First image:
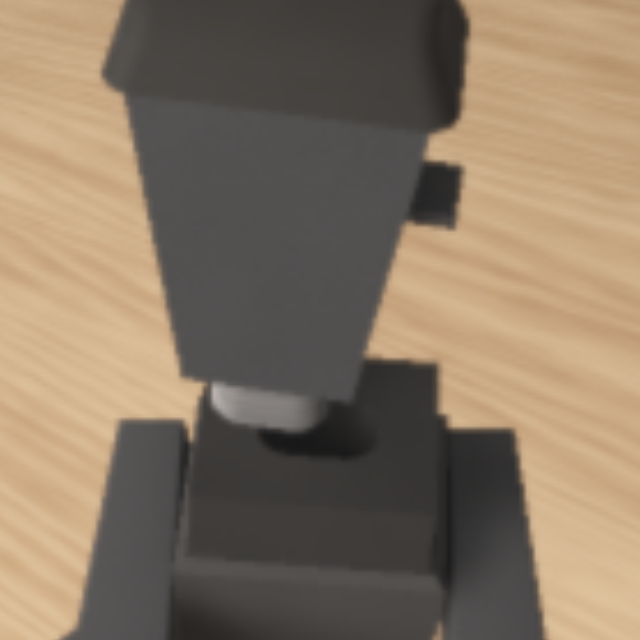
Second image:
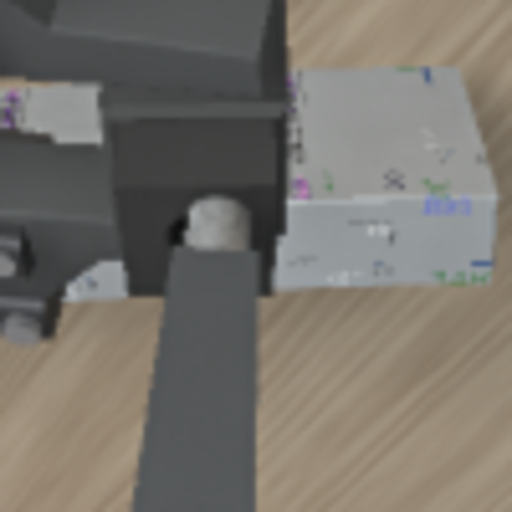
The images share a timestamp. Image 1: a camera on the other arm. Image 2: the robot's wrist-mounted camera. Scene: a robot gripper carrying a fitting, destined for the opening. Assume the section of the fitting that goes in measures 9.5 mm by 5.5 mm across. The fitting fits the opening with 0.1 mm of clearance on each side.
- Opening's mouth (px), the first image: (318, 427)
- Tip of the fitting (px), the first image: (270, 399)
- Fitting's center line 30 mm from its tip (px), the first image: (284, 137)
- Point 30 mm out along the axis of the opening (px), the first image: (331, 141)
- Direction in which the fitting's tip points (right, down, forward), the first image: [-0.05, 0.51, 0.86]
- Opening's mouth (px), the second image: (198, 244)
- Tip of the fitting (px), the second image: (219, 224)
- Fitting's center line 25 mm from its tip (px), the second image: (198, 458)
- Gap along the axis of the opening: 0 mm
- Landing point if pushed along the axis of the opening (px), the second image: (219, 220)
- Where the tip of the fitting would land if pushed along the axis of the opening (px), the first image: (270, 402)
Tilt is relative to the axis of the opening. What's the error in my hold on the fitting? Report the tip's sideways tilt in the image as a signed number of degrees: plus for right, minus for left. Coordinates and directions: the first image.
-2°
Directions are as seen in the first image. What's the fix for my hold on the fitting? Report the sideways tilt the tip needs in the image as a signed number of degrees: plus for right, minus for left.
2°
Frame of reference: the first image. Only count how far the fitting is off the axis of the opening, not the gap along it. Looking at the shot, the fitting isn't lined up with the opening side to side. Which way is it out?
Left
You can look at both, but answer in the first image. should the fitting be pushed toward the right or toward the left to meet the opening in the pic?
toward the right
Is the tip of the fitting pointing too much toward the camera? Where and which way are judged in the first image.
No
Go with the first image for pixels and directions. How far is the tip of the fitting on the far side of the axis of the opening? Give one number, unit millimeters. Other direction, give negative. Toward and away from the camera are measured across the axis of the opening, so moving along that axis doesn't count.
2
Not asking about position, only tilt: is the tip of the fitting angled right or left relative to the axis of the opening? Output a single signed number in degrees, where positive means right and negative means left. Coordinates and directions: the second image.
4
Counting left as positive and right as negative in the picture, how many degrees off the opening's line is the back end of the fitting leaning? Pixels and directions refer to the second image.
4°
